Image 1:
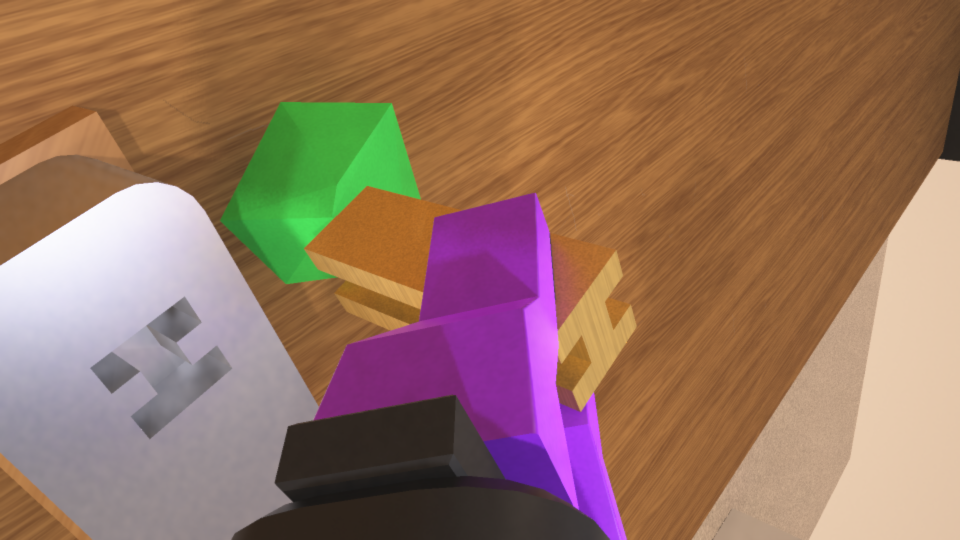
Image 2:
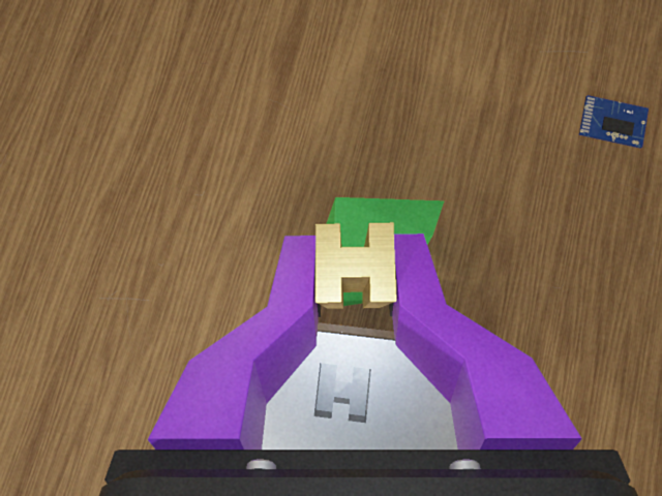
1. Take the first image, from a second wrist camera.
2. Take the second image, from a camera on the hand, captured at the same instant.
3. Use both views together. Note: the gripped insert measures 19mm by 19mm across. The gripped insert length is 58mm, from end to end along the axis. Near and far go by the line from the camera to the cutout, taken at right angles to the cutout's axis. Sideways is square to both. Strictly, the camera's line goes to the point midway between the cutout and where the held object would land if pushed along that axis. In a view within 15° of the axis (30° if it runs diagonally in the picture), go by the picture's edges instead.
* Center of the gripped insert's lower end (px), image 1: (356, 249)
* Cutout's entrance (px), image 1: (167, 368)
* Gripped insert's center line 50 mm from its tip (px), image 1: (554, 317)
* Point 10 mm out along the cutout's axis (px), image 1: (194, 386)
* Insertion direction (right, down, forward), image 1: [-0.76, -0.24, 0.61]
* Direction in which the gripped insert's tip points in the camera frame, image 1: [-0.76, -0.24, 0.61]
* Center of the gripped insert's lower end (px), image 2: (352, 282)
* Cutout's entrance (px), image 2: (342, 392)
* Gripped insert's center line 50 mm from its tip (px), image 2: (354, 266)
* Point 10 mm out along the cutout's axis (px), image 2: (342, 397)
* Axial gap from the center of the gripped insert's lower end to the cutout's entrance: 10.8 mm
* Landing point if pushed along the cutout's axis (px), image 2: (352, 284)
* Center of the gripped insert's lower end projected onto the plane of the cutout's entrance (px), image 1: (324, 238)
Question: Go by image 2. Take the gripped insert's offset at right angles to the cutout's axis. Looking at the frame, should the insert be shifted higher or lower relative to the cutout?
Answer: Lower
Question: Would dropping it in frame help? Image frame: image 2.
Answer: Yes
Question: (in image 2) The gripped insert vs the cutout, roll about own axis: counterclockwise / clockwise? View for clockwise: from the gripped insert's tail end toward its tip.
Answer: Counterclockwise
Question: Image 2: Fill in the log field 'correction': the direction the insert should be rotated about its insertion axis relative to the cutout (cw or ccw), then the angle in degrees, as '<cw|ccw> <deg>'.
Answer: cw 7
